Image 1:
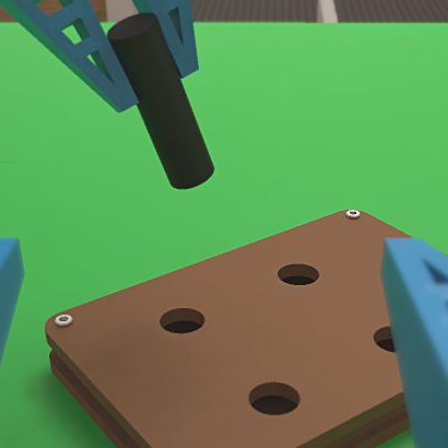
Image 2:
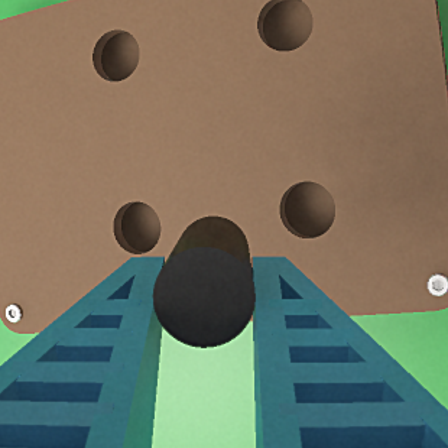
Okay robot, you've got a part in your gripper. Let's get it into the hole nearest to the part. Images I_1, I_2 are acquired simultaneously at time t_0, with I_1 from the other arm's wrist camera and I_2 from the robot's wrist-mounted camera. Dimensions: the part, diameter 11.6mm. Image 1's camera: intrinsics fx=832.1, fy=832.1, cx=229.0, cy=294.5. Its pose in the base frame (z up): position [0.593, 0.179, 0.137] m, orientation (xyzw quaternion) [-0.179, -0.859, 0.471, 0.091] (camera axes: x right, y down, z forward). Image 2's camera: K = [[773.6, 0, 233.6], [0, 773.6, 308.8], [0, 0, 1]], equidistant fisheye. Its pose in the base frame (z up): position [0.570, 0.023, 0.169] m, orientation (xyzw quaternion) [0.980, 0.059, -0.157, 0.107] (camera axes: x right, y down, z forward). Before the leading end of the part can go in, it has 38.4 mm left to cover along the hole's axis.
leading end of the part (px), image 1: (192, 174)
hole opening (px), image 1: (182, 320)
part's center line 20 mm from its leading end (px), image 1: (163, 104)
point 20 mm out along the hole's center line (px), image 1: (178, 254)
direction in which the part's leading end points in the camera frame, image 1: [0.30, 0.72, 0.63]
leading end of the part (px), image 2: (213, 251)
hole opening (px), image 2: (307, 210)
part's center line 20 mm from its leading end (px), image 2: (209, 270)
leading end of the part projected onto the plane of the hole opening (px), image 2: (276, 229)
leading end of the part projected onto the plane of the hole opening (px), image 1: (197, 306)
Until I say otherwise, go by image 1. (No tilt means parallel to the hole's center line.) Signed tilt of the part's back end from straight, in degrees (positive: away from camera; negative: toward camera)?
-8°
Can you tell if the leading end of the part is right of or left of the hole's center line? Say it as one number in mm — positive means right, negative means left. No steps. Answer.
4.2
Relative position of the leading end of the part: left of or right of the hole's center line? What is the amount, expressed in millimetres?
4.2 mm right
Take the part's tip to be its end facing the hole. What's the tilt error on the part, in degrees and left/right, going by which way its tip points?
17° right
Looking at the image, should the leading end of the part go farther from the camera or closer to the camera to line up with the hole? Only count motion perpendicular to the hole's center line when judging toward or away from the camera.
closer
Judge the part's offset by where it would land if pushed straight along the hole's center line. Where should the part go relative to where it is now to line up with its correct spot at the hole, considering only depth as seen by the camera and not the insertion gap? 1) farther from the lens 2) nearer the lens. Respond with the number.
2
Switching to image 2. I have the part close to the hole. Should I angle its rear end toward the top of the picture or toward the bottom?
Top
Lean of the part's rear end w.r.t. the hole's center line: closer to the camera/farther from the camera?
closer
